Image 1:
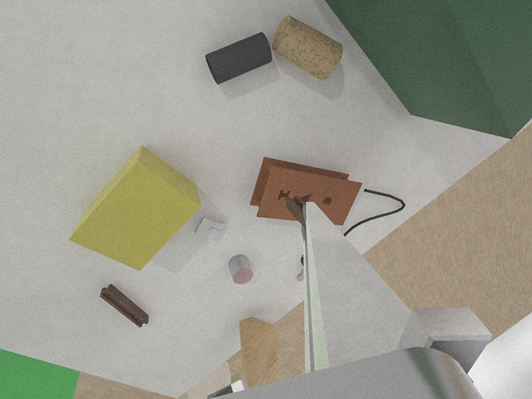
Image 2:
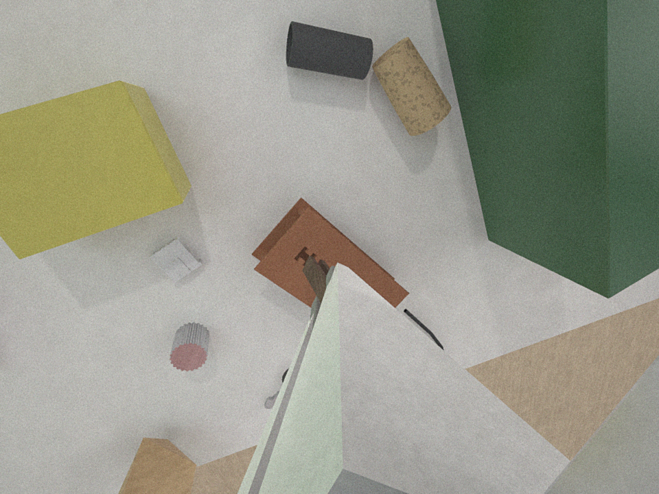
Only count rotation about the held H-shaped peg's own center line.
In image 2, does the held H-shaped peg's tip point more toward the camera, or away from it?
Away
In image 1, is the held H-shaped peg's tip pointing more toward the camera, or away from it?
Away
